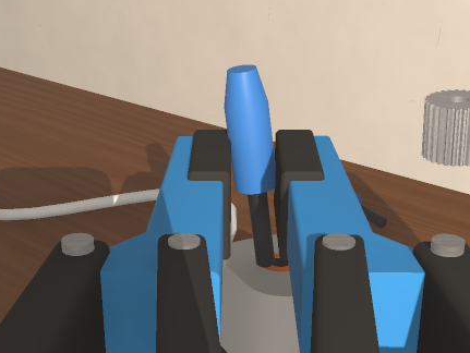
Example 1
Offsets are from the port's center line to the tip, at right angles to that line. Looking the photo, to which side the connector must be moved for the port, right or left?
Right
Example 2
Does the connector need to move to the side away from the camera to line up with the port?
Yes
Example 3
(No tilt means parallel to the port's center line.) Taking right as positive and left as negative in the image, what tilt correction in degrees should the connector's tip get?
-8°
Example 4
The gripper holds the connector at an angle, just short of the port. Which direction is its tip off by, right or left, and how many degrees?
Right, 8 degrees
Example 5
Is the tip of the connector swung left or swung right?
It's swung right.
